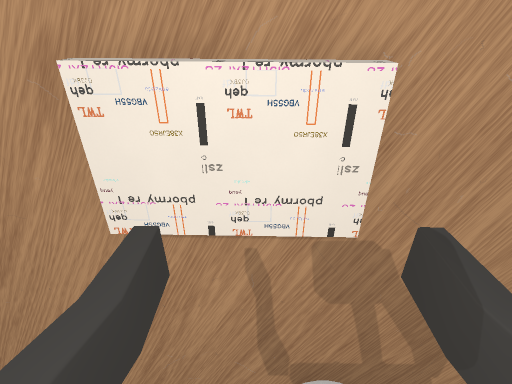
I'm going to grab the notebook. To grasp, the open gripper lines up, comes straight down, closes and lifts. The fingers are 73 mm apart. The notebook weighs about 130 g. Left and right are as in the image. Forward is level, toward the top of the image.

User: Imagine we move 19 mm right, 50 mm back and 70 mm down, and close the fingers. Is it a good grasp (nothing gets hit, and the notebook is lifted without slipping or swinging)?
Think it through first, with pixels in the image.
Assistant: Open fingertips: [243, 236] and [365, 237]
Their height above the table: 7 mm
Way in: a finger hits the notebook at [241, 228].
Answer: No

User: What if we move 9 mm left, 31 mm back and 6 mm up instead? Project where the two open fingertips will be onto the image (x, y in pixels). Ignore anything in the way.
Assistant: [148, 331] and [364, 334]

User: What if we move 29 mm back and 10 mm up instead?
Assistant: [170, 340] and [398, 343]

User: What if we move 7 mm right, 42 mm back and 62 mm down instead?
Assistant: [220, 234] and [351, 235]

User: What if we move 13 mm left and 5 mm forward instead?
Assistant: [117, 239] and [367, 240]

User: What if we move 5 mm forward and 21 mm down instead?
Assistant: [179, 202] and [385, 203]

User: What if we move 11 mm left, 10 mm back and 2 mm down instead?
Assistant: [138, 271] and [364, 273]

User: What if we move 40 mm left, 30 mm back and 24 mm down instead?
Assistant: [98, 267] and [269, 268]
